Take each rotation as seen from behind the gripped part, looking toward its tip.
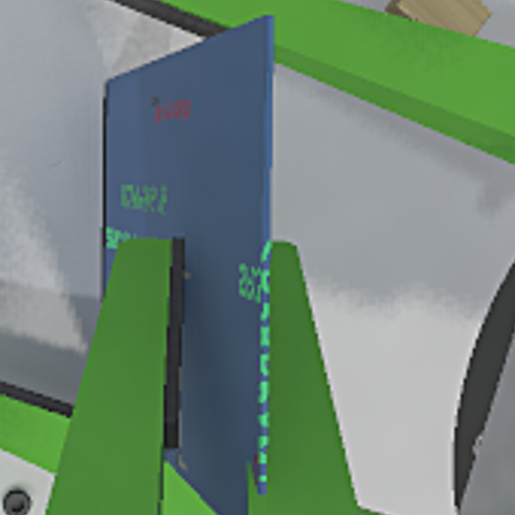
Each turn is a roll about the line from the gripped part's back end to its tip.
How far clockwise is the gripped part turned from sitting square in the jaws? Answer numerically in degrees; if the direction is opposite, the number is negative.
0
